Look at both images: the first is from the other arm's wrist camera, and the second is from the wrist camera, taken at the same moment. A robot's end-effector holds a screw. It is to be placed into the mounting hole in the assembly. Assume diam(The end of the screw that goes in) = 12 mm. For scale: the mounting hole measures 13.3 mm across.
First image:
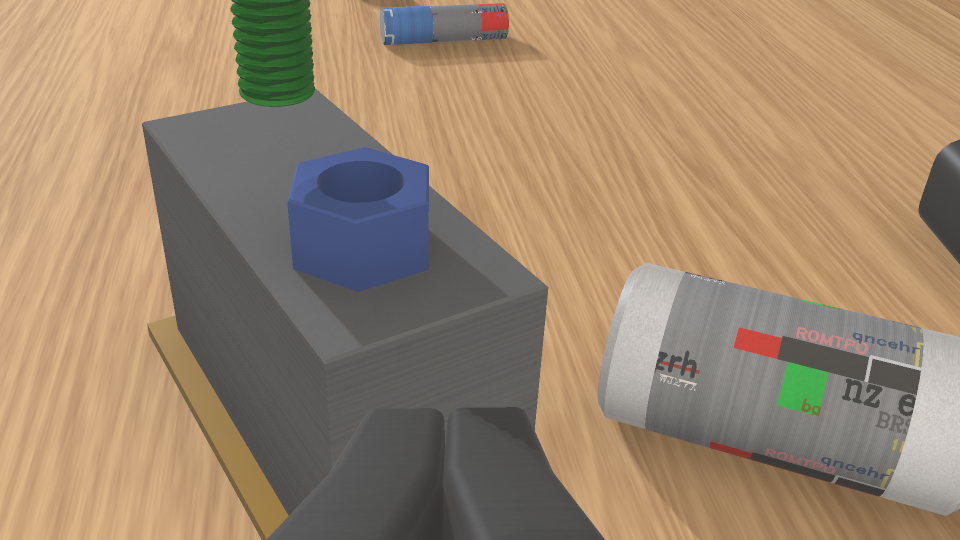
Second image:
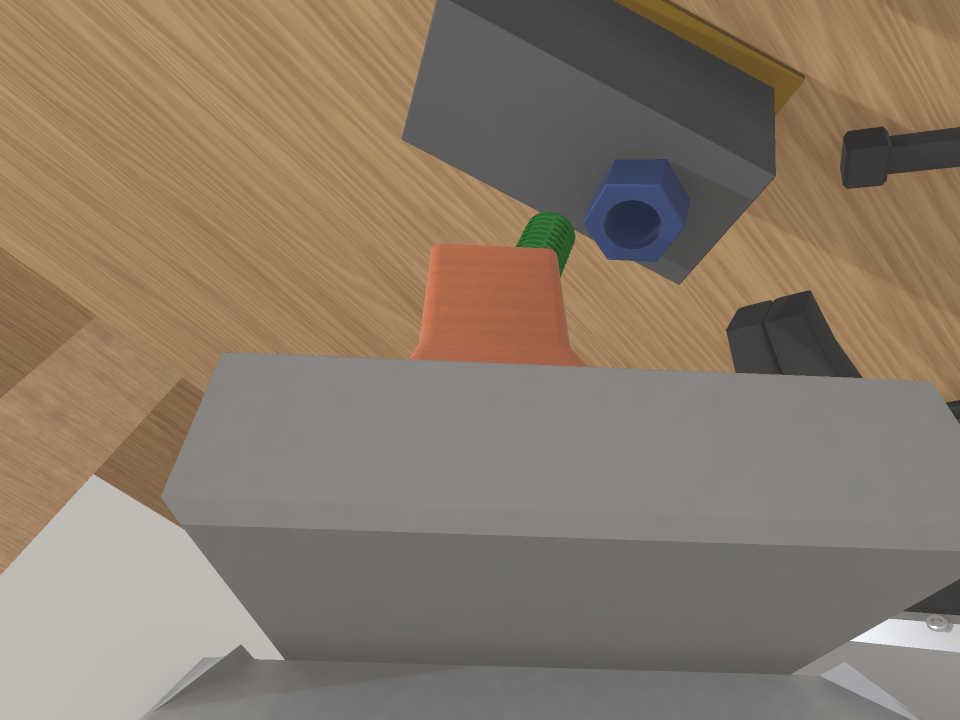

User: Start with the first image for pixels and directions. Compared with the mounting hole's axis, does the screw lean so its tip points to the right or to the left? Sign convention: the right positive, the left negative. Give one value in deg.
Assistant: -1

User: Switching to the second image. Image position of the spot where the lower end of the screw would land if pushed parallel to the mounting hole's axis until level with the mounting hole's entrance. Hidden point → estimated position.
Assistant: (559, 212)

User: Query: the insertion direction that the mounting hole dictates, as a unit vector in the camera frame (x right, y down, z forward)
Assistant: [0.32, -0.70, 0.64]

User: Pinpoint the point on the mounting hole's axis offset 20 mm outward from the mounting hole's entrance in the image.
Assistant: (617, 276)

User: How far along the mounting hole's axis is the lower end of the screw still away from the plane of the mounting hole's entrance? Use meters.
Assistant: 0.0092 m

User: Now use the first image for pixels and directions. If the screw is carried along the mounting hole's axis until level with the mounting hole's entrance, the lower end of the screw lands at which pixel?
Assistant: (281, 146)

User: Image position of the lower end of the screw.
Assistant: (277, 92)

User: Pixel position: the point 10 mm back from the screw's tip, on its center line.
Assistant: (272, 30)

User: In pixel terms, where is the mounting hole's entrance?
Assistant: (360, 181)

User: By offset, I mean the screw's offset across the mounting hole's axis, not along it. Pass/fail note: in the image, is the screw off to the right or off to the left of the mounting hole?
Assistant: Off to the left

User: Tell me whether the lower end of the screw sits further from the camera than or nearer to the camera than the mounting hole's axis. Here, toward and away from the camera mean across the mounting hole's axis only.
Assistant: Further

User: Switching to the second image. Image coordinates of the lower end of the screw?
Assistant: (550, 233)

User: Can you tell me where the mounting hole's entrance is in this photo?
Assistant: (632, 225)

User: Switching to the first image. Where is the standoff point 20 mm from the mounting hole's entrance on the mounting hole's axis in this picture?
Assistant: (356, 55)

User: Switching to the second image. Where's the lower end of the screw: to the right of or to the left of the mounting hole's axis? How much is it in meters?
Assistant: Left, 0.0172 m
